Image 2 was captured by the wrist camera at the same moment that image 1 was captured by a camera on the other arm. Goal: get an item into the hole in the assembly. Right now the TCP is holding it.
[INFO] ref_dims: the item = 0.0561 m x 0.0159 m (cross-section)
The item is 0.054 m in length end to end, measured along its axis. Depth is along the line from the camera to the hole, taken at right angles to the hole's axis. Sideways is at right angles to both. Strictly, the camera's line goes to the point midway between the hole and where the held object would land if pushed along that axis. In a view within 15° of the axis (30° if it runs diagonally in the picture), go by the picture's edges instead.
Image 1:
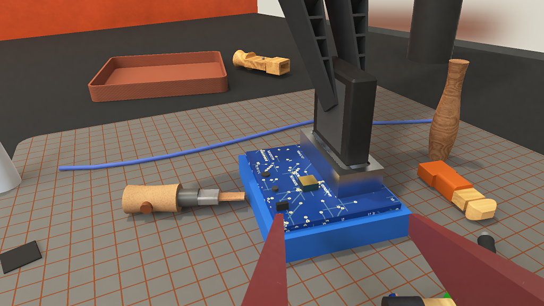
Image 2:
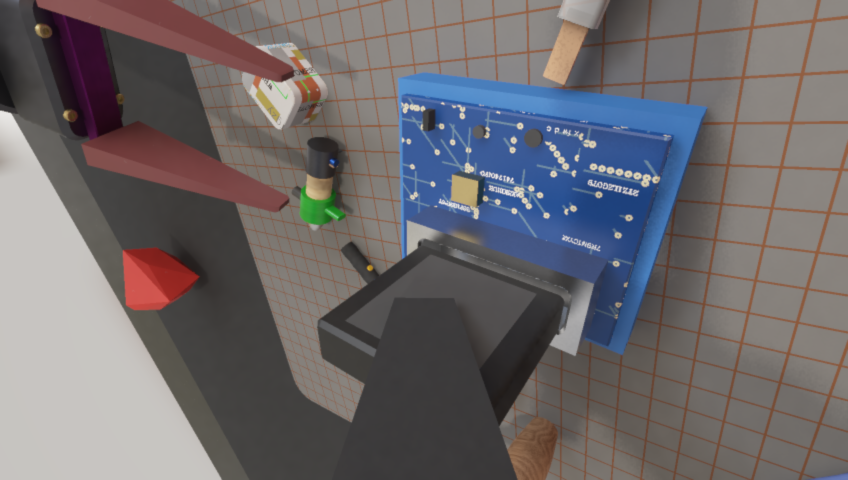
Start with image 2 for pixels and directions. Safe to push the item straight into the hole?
Yes. It's lined up and straight, so guide it straight in.
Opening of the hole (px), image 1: (337, 146)
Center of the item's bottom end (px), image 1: (338, 145)
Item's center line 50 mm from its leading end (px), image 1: (343, 72)
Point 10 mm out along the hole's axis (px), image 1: (338, 132)
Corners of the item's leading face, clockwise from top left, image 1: (314, 131), (331, 129), (366, 163), (346, 166)
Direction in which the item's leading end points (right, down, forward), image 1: [0.01, 0.88, 0.47]
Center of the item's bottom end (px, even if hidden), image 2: (485, 284)
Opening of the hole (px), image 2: (485, 283)
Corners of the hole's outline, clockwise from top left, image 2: (419, 238), (570, 292), (560, 335), (419, 276)
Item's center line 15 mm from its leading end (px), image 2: (464, 306)
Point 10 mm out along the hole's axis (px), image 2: (471, 298)
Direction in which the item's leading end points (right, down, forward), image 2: [0.57, -0.41, 0.71]
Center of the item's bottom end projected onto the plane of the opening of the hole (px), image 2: (485, 284)
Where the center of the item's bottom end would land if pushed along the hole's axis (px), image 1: (338, 146)
